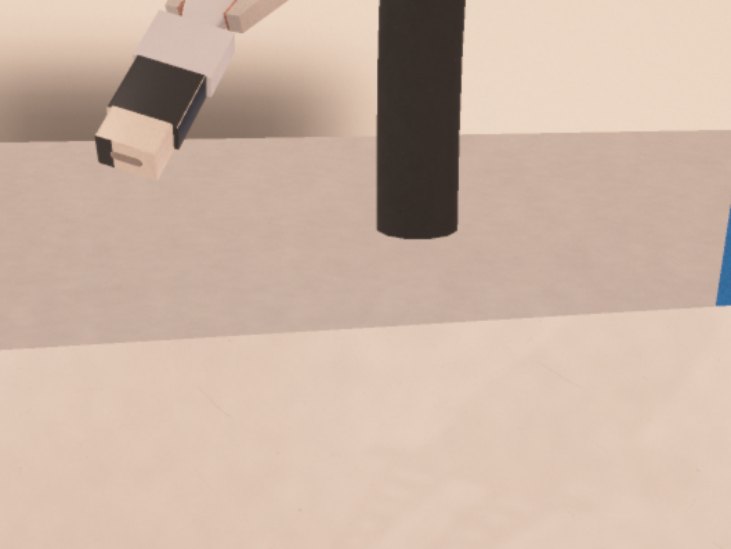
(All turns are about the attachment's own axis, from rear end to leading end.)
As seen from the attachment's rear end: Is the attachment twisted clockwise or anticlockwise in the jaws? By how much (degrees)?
17° anticlockwise
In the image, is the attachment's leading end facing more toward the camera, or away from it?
Toward
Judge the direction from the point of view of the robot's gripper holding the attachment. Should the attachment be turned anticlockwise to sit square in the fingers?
No
